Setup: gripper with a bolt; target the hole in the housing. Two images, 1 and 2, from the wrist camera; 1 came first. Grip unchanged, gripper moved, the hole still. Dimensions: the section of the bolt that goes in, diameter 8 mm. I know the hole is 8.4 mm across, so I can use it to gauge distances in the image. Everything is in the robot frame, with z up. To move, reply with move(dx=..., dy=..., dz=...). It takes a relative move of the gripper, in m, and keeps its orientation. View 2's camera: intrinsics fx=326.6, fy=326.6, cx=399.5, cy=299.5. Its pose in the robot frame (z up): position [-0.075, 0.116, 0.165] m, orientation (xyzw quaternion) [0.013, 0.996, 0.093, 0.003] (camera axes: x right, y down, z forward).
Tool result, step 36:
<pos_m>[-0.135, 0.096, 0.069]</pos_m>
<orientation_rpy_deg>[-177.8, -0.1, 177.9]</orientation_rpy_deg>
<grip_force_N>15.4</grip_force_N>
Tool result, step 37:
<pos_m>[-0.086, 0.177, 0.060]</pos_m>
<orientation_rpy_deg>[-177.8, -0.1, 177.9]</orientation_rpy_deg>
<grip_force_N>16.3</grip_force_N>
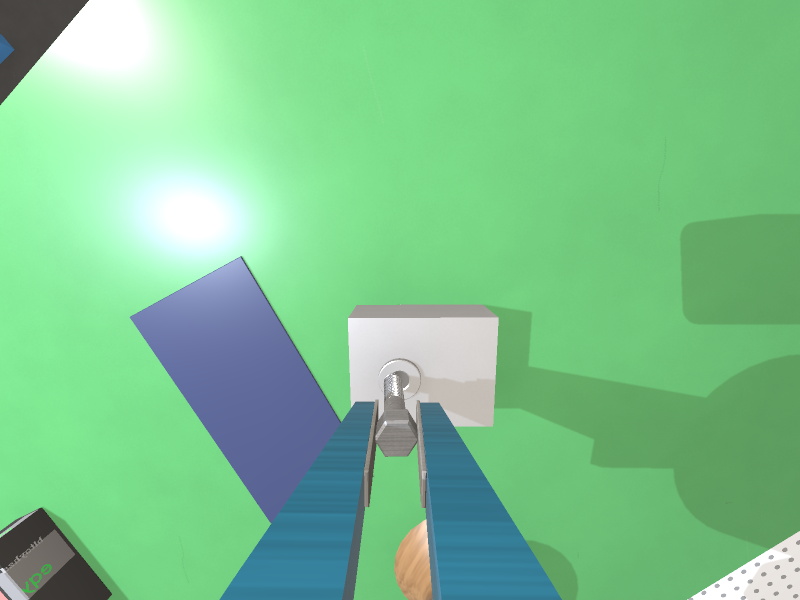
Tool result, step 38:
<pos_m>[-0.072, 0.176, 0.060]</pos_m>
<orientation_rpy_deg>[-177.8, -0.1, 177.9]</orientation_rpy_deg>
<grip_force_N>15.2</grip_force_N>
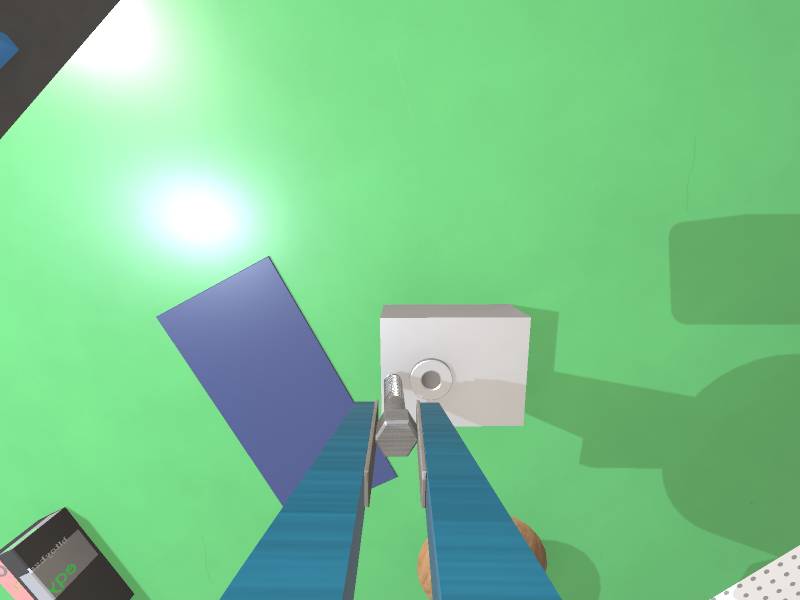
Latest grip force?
15.2 N
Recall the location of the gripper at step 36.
[-0.135, 0.096, 0.069]
